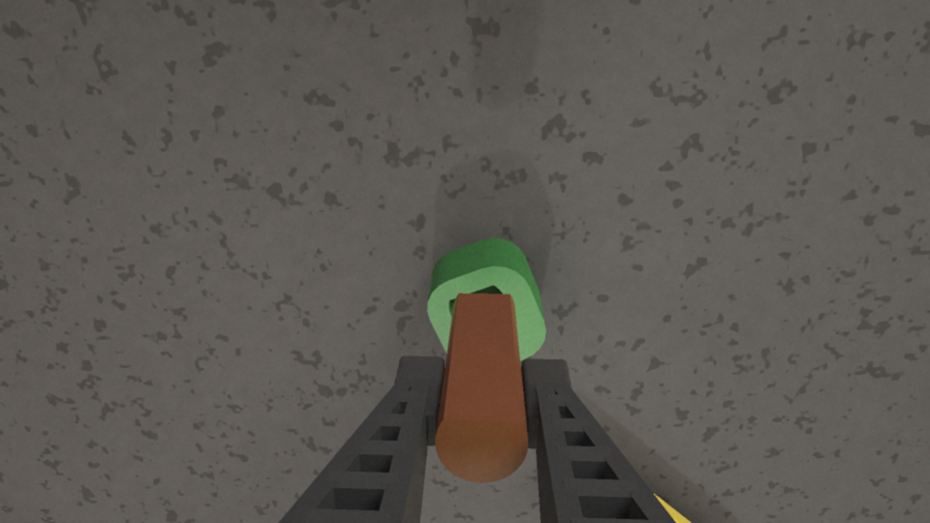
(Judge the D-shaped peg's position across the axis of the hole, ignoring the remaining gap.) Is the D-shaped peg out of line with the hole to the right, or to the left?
right
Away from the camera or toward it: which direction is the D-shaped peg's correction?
Away from the camera.
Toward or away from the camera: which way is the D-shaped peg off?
Toward the camera
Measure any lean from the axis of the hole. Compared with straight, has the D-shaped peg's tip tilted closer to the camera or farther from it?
Farther from the camera.
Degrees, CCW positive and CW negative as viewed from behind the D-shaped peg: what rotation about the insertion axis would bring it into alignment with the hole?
22°
